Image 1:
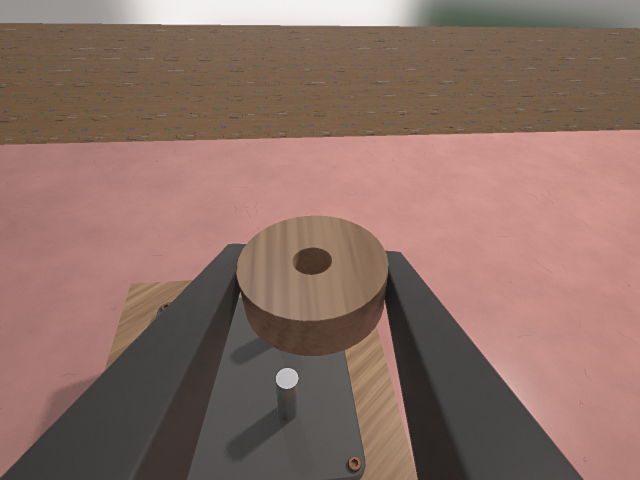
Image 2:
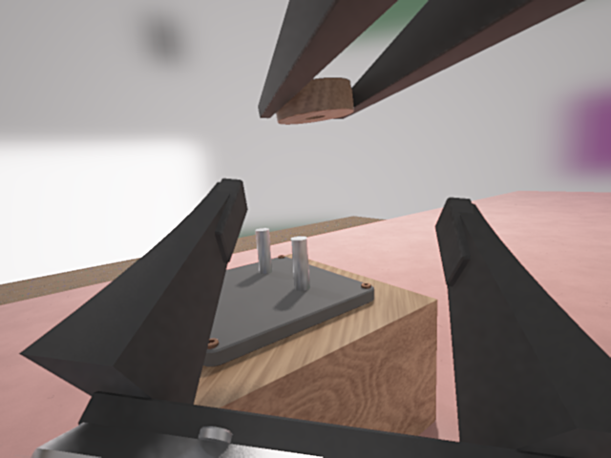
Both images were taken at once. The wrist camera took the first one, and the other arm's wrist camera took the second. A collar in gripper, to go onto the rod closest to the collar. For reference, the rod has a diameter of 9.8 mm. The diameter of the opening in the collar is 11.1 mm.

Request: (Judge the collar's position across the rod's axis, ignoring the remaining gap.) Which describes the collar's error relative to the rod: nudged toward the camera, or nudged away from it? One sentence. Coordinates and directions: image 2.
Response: It's nudged toward the camera.
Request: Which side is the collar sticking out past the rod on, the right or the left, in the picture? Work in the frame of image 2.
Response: right
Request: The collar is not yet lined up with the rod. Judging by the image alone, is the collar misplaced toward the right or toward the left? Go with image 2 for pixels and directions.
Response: Toward the right
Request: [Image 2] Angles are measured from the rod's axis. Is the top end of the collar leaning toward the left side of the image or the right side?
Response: Left side
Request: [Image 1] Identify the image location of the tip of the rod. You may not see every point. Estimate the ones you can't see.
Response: (287, 378)
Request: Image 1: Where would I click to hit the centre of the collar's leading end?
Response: (314, 296)
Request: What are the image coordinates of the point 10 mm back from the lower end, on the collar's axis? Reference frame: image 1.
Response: (312, 273)
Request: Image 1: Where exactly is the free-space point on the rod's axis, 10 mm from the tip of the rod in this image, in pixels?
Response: (286, 366)
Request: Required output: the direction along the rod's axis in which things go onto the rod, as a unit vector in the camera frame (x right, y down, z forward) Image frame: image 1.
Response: [-0.04, 0.74, 0.67]
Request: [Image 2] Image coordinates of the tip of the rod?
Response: (298, 238)
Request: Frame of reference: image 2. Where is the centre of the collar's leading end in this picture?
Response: (315, 117)
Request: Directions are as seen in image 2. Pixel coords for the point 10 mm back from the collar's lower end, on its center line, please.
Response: (312, 98)
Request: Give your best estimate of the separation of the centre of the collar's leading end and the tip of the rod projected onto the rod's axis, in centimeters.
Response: 6.8
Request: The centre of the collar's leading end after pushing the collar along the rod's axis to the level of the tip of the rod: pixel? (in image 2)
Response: (322, 238)
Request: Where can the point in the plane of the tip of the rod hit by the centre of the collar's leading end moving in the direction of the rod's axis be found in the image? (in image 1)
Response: (308, 402)
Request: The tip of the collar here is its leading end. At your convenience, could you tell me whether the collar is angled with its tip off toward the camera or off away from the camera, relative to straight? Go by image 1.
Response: Toward
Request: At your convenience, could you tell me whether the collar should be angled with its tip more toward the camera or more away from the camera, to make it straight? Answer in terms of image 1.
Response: Away
